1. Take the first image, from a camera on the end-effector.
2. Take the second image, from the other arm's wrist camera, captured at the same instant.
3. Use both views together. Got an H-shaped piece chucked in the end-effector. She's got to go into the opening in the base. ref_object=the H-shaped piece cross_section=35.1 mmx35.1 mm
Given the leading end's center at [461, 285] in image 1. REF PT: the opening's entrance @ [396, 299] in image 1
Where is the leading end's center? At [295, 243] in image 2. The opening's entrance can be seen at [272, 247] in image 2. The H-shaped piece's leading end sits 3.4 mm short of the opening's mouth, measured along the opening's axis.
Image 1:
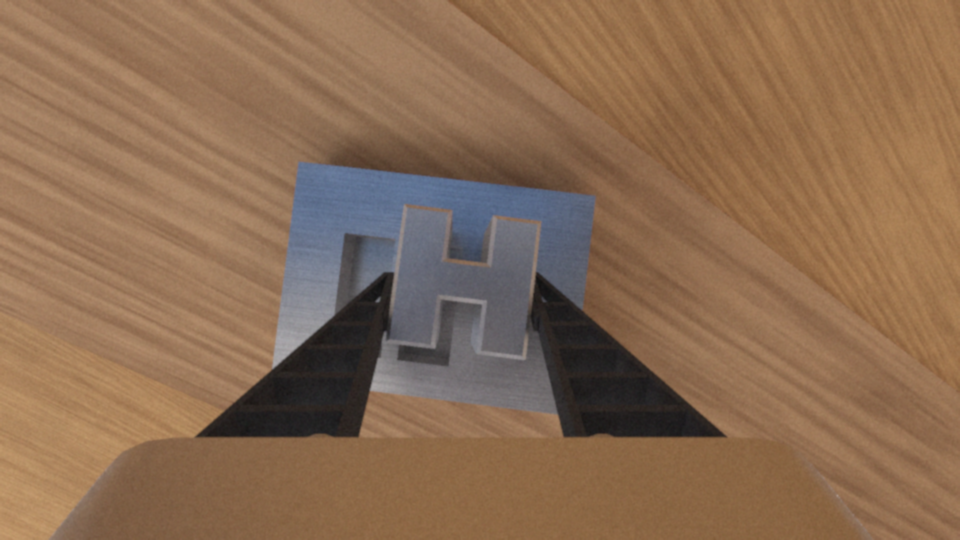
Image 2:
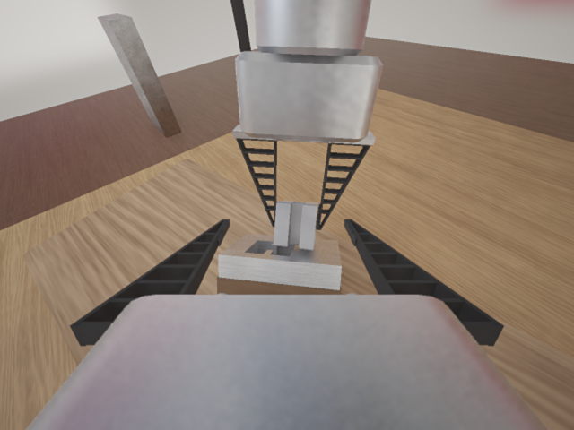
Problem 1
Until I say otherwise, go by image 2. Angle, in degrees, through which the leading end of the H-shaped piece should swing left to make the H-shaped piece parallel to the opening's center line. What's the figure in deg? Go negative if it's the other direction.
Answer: -3

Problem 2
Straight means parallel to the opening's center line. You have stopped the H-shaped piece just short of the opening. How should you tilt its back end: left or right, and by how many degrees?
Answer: Left, 3°

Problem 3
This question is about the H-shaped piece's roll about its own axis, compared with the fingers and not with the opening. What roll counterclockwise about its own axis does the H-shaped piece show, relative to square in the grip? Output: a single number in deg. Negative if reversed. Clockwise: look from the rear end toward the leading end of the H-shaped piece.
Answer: -7

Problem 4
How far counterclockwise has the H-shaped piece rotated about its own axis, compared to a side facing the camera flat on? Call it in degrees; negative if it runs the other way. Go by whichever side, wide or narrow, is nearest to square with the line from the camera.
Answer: -7

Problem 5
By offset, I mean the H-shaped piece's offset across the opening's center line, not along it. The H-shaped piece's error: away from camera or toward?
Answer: Away from the camera.

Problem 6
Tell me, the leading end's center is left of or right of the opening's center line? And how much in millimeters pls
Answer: 22.0 mm right

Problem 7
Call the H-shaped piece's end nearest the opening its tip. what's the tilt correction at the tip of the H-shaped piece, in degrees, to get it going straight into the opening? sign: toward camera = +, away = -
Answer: -3°

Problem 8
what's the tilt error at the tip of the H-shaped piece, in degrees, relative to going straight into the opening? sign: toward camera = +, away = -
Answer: +3°
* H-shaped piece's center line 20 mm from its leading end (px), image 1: [462, 283]
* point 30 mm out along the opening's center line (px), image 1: [379, 304]
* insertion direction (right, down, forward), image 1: [0.03, 0.02, 1.00]
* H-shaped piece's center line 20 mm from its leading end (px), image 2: [297, 222]
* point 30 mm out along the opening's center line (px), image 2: [272, 215]
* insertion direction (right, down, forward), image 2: [-0.03, 0.99, 0.17]
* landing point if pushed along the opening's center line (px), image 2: [295, 247]
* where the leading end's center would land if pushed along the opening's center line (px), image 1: [461, 285]

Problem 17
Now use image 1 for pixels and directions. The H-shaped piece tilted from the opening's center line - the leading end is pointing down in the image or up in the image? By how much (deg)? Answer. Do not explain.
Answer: 3° down

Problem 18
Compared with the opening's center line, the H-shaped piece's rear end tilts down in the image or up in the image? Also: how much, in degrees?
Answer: 3° up
